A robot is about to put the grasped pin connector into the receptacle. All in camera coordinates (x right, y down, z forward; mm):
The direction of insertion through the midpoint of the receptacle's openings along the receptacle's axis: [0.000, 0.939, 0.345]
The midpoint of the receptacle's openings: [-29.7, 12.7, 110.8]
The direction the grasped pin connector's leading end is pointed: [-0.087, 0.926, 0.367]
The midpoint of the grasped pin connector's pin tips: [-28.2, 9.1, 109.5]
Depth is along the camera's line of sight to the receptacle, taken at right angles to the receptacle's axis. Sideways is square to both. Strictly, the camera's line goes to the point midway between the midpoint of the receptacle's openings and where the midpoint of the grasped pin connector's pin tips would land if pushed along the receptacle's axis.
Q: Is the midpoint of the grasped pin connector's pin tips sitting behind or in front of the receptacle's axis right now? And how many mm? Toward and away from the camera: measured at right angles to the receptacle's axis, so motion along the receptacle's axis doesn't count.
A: 0 mm
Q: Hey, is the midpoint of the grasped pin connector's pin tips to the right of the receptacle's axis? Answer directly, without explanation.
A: yes
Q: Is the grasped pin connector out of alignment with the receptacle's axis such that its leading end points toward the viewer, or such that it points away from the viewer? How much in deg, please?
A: away, 3°
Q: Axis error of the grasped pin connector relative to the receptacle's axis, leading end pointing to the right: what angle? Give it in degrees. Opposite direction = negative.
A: -4
